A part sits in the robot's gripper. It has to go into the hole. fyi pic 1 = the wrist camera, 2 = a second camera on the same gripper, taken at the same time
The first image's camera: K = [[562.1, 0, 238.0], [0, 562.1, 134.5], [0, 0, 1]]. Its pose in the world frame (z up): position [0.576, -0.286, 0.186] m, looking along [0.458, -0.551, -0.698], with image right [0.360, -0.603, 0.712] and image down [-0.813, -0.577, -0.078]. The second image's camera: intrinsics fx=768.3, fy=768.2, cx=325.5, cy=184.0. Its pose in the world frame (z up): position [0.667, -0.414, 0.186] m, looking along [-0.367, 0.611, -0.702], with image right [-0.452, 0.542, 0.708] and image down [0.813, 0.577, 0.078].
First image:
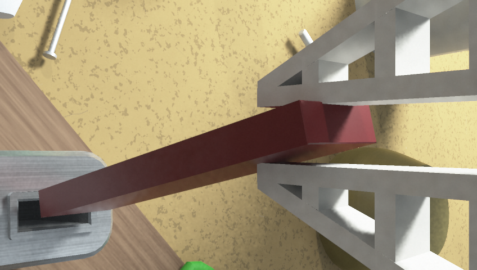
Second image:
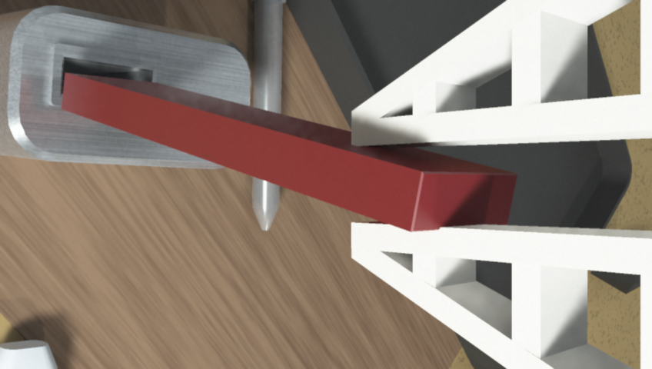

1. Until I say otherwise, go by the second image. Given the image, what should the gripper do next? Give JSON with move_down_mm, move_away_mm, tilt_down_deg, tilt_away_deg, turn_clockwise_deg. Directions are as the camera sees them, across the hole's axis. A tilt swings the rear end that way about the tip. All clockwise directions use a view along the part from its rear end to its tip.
{"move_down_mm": -2.7, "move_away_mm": 3.2, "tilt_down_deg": -9, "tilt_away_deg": 1, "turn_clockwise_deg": 1}
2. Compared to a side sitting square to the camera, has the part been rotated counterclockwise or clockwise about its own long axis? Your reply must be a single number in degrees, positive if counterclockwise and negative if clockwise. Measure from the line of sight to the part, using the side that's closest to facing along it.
10
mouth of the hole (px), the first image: (55, 212)
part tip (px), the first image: (74, 200)
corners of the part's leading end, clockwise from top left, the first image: (37, 190), (104, 185), (108, 210), (40, 217)
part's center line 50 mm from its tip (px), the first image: (193, 166)
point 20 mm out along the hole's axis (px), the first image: (95, 214)
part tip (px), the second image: (110, 95)
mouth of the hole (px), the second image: (110, 81)
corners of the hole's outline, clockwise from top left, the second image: (65, 56), (154, 70), (152, 104), (63, 94)
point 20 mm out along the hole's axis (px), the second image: (165, 79)
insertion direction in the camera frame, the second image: [-0.71, -0.08, 0.70]
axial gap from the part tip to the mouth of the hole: 5.1 mm
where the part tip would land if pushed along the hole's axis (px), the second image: (97, 95)
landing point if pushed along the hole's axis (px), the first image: (65, 200)
